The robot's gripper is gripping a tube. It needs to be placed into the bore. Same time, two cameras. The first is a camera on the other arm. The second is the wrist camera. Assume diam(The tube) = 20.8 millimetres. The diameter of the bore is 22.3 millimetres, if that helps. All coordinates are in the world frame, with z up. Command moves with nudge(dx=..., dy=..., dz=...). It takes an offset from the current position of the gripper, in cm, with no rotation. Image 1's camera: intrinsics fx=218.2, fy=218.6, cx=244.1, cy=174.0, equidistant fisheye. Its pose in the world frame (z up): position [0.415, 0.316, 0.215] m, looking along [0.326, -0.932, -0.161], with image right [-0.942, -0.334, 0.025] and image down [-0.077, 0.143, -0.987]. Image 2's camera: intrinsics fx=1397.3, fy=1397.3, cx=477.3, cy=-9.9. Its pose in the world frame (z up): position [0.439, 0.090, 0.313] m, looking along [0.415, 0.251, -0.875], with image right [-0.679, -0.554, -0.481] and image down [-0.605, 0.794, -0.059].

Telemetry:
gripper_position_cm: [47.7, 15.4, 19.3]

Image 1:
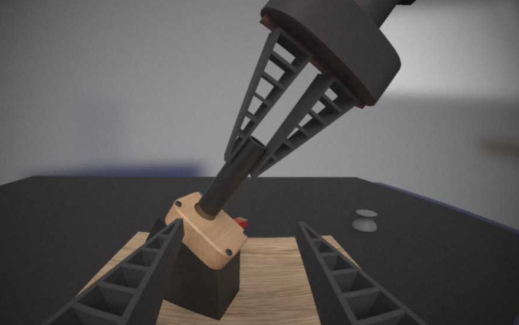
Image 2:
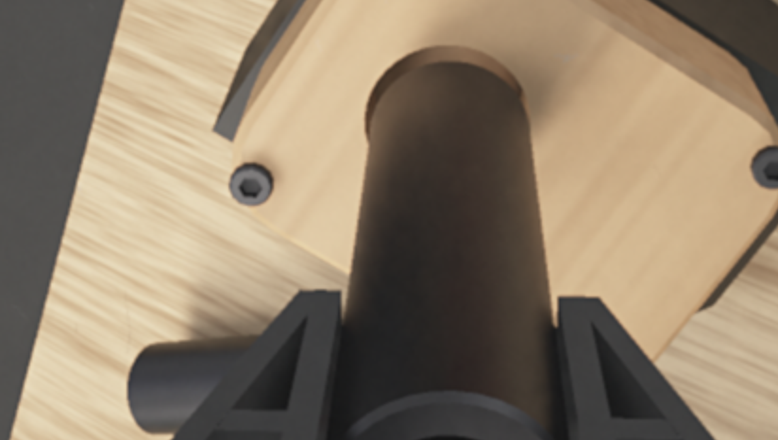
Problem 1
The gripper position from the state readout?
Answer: [47.7, 15.4, 19.3]
